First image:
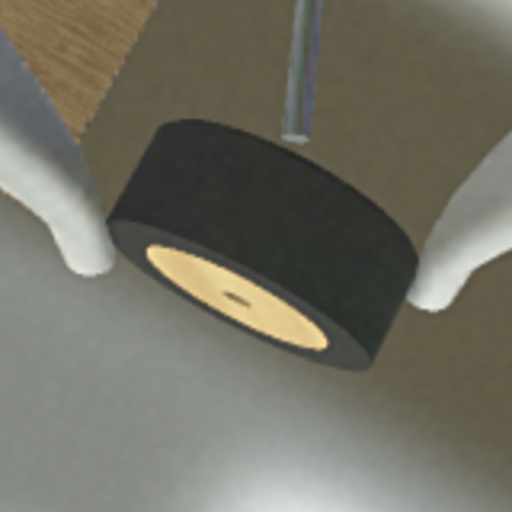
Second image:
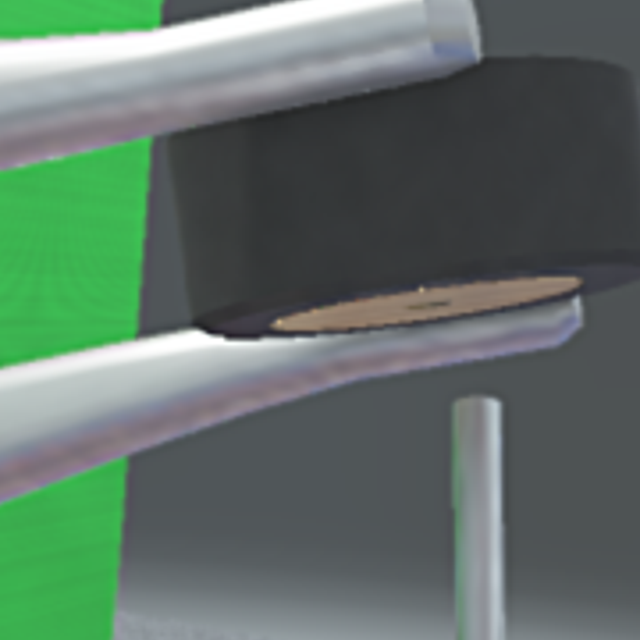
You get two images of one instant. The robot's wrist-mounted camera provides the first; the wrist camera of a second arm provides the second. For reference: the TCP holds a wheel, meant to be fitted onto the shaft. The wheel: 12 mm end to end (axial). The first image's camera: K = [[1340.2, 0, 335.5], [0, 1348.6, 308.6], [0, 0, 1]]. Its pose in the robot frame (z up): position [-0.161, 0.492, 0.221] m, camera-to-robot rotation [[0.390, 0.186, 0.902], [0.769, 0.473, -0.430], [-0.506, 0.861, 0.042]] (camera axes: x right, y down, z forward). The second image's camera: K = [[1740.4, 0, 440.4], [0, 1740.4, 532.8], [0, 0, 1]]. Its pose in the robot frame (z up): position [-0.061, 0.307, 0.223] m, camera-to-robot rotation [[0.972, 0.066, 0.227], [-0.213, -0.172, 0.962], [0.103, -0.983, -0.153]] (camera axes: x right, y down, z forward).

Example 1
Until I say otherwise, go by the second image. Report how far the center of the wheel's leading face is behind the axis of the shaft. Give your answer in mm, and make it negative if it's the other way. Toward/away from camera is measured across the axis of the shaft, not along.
1

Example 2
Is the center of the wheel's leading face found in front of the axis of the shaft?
no

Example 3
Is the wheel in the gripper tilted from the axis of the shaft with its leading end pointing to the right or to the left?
right

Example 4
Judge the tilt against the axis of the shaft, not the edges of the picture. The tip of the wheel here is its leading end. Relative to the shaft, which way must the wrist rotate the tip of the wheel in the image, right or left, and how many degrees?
Left, 7 degrees

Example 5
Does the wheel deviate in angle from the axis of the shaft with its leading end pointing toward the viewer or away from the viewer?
away

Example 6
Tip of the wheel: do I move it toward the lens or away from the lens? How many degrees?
Toward the lens, 20°

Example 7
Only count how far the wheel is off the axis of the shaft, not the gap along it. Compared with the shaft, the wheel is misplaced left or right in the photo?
Left

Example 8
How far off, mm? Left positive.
3 mm

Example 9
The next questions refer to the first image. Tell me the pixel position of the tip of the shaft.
[295, 138]

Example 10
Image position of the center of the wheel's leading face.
[290, 198]

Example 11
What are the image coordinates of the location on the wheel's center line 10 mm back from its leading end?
[247, 279]

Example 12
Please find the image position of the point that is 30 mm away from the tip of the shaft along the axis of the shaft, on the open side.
[268, 410]

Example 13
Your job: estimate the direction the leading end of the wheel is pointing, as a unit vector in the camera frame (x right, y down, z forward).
[0.44, -0.87, 0.22]

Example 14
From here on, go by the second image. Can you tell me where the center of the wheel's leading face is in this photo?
[427, 305]

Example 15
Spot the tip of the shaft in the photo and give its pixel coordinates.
[476, 405]

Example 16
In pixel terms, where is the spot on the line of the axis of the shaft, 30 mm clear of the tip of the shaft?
[470, 10]

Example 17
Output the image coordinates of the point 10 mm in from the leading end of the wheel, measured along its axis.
[406, 156]

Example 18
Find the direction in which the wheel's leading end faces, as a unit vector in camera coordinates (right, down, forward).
[0.14, 0.99, 0.04]

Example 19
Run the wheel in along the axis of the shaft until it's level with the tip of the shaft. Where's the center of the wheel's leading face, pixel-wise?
[428, 410]

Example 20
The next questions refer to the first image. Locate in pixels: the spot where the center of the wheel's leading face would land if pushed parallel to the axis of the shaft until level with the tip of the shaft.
[296, 130]
